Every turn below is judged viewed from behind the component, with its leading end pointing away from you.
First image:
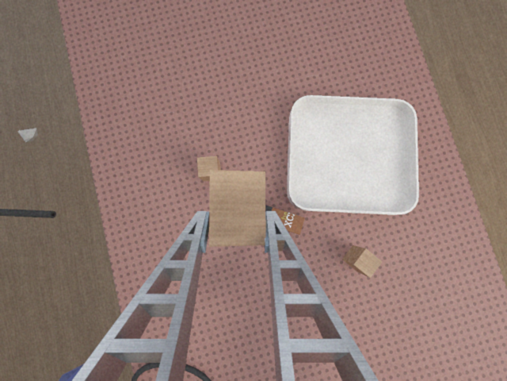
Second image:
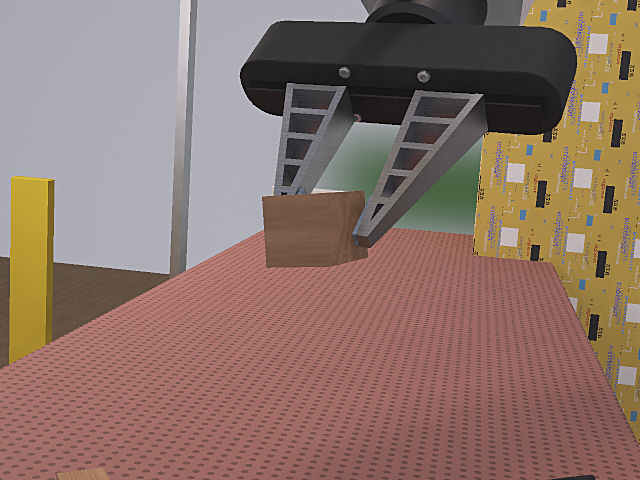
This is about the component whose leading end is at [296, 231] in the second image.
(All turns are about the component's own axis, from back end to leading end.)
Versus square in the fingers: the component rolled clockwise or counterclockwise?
Clockwise
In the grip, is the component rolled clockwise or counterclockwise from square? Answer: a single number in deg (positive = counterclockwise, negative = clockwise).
-9
